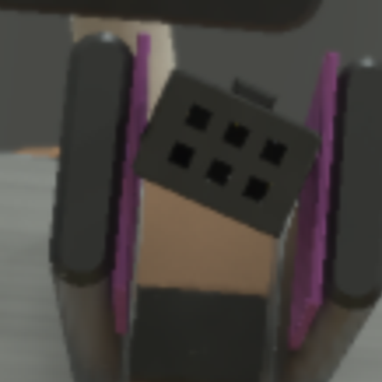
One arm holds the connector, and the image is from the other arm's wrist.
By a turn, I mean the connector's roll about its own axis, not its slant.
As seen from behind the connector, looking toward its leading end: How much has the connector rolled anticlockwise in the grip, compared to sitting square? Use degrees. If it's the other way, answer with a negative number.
+19
